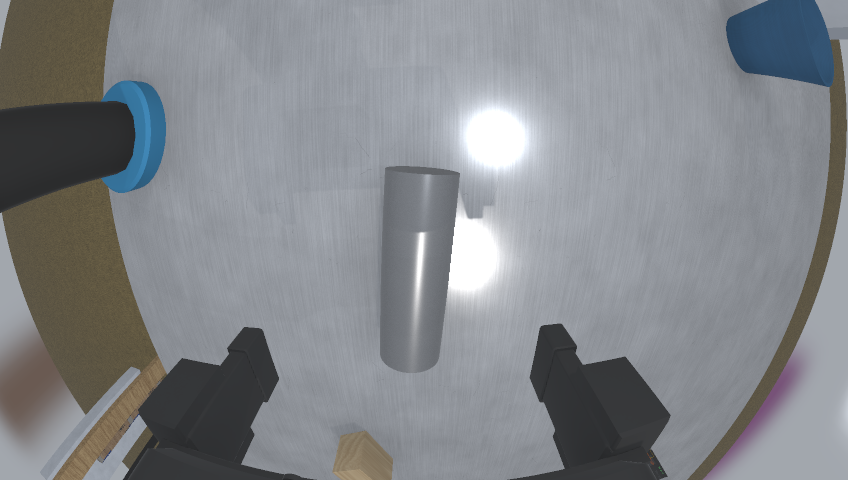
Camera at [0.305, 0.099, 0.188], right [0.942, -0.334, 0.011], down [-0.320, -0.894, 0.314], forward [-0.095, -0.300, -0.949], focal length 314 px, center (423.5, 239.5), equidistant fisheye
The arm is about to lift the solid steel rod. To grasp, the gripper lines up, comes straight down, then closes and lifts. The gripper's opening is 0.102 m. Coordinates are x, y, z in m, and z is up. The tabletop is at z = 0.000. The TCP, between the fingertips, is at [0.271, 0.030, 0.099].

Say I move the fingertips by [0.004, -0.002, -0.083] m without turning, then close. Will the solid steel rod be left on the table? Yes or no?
No

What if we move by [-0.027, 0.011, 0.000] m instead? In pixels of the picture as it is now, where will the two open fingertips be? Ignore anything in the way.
[213, 344] and [457, 355]

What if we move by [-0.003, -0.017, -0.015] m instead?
[298, 364] and [523, 361]
